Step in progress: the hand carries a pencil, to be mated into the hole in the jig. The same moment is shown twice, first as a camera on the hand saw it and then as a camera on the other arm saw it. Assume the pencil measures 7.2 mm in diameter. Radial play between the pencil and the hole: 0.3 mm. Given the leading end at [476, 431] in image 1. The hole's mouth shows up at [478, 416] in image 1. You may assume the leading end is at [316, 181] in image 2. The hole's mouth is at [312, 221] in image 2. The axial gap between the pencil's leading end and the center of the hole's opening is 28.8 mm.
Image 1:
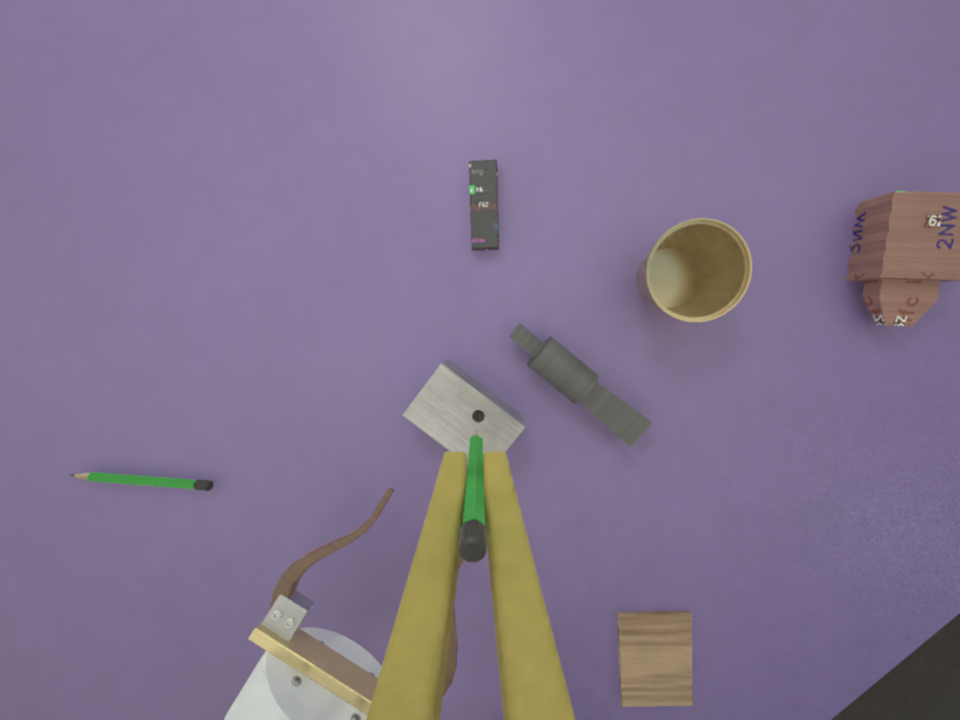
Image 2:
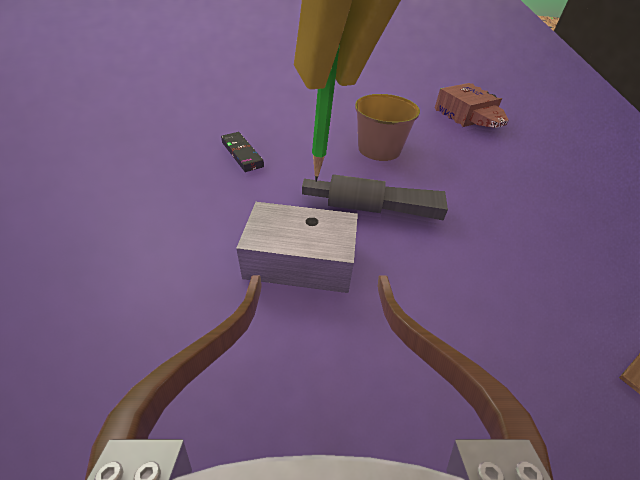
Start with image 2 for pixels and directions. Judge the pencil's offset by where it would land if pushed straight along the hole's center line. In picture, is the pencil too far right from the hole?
Yes

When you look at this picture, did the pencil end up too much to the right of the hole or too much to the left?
right

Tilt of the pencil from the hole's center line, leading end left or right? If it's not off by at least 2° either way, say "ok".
left

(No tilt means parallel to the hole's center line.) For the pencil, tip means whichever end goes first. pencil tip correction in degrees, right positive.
3

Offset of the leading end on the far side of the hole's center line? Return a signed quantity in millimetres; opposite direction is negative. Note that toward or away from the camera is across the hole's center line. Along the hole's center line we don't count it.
0

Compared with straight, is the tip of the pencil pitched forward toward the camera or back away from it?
The tip is pitched forward toward the camera.

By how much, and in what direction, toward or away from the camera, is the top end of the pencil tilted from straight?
2° away from the camera

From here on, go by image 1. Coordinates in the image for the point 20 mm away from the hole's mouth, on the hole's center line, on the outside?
[475, 425]

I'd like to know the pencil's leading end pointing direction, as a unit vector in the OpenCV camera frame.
[0.00, -0.11, 0.99]

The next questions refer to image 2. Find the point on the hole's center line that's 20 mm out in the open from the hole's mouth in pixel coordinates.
[313, 194]

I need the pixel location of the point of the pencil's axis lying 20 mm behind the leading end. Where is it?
[319, 147]

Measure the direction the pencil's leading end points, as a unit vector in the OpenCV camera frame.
[-0.10, 0.72, 0.68]

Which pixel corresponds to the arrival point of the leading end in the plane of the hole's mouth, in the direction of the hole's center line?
[314, 222]

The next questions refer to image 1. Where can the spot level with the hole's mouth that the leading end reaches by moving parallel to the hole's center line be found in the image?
[479, 417]
